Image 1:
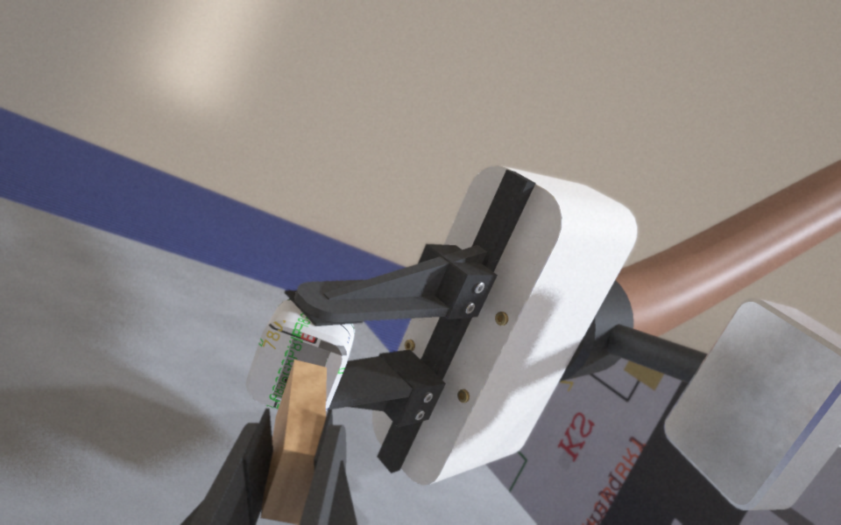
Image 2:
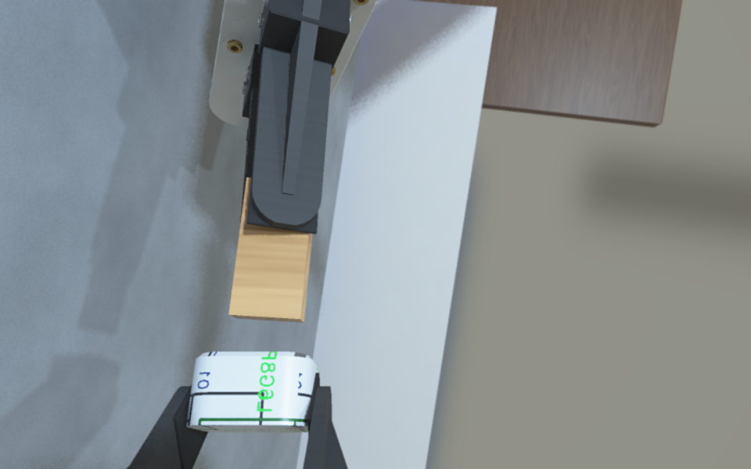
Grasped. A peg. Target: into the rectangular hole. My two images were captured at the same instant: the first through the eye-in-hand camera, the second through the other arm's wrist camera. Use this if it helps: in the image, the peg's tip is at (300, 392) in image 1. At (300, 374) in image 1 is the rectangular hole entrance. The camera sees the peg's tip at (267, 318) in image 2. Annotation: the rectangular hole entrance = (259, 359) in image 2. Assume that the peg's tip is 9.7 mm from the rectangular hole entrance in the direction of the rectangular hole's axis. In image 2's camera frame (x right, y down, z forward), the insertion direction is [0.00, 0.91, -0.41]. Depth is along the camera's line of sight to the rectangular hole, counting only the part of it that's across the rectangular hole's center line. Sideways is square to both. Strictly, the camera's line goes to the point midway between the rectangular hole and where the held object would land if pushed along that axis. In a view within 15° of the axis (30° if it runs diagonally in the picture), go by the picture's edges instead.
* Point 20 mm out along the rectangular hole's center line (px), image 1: (283, 418)
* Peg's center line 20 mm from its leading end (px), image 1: (296, 440)
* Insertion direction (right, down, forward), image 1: [0.02, -0.34, 0.94]
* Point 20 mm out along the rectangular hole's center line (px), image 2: (266, 282)
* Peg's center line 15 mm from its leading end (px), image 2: (274, 260)
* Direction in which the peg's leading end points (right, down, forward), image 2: [-0.06, 0.96, -0.26]
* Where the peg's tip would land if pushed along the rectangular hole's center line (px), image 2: (264, 358)
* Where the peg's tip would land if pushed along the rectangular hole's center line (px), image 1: (308, 372)
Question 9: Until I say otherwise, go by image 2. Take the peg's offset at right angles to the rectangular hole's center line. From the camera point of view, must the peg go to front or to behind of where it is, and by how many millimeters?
To behind, 2.1 mm
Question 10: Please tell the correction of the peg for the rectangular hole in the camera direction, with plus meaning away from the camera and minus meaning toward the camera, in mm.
+2.1 mm
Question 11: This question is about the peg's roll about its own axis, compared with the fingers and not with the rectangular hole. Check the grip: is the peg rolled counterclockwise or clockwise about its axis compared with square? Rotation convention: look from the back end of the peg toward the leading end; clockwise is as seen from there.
Clockwise
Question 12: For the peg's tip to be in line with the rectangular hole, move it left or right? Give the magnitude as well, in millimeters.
1.1 mm left
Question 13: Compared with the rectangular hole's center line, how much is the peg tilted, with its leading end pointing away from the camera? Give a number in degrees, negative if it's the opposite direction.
9.1
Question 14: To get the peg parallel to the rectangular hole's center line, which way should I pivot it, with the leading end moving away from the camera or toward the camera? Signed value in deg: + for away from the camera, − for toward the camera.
-9.1
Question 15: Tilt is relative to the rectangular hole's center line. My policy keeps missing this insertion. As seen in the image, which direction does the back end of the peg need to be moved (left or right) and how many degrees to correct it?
Left, 1.5 degrees
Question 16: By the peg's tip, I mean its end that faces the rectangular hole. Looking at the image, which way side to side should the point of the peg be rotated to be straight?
Right
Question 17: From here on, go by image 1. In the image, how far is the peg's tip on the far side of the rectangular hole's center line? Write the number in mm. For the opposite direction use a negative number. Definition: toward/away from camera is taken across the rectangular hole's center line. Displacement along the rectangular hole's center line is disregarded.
-1.5
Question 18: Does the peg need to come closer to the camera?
No.
